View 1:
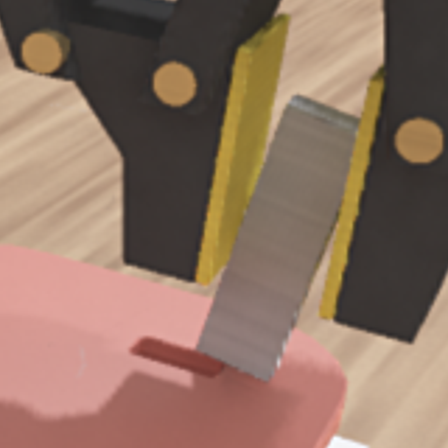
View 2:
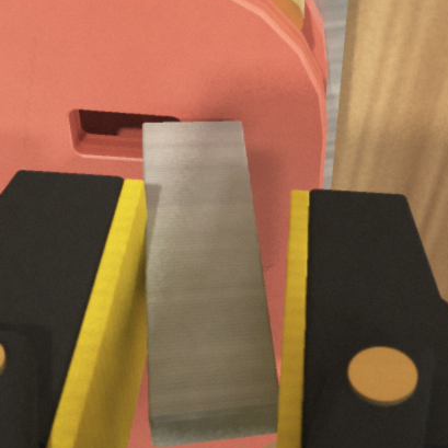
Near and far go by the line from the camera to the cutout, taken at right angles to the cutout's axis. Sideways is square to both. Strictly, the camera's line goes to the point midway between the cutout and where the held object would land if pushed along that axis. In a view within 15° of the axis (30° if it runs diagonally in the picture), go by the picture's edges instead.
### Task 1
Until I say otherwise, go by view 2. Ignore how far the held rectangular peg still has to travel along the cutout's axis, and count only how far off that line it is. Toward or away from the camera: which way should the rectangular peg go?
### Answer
Away from the camera
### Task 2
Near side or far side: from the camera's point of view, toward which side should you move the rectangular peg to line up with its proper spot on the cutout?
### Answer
Far side
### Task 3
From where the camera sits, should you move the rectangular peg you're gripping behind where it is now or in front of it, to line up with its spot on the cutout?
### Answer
Behind
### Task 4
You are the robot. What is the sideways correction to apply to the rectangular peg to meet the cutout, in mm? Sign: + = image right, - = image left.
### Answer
-6.0 mm
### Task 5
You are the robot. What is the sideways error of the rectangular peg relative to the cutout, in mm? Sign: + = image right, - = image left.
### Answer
+6.0 mm
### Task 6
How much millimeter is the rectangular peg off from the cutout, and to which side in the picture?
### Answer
6.0 mm to the right
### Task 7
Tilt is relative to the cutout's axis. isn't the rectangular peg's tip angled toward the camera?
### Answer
yes
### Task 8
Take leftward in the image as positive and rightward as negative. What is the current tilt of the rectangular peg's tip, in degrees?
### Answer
10°
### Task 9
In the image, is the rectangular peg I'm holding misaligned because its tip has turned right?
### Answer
No
